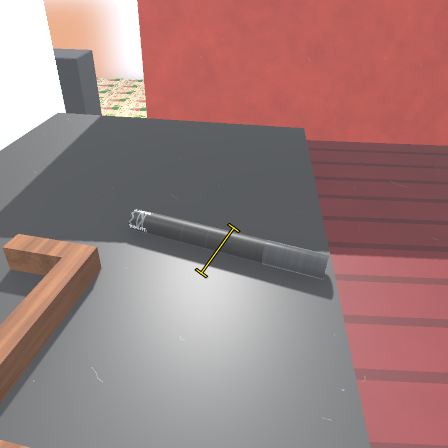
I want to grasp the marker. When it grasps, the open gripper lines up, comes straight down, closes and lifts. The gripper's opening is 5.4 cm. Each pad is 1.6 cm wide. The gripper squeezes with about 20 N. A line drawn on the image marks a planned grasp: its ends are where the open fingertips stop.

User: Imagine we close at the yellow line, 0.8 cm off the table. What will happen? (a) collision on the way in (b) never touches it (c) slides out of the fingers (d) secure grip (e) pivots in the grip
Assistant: d
